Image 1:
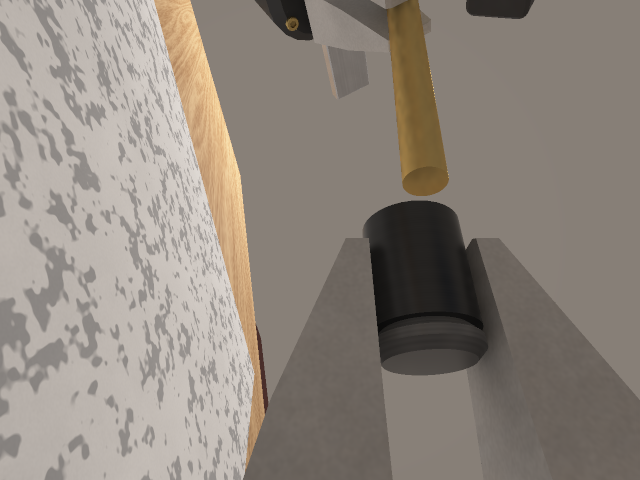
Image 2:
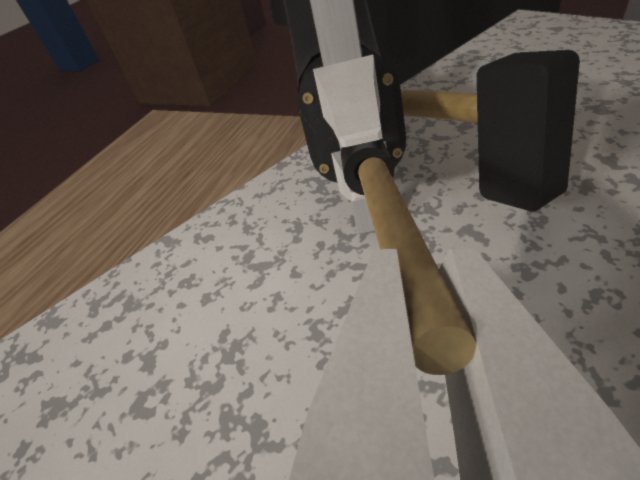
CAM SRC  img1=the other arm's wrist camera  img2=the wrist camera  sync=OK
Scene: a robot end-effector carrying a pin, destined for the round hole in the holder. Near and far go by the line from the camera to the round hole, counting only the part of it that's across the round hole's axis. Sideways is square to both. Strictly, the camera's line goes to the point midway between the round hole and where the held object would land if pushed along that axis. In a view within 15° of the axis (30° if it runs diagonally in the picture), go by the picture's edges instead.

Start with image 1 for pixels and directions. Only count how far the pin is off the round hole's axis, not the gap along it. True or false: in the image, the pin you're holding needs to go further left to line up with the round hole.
True
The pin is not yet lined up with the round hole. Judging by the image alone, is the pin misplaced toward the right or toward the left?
Toward the right
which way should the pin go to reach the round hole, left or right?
left
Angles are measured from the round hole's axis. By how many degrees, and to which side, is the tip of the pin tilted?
2° to the left
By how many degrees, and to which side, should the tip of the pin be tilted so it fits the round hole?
2° to the right
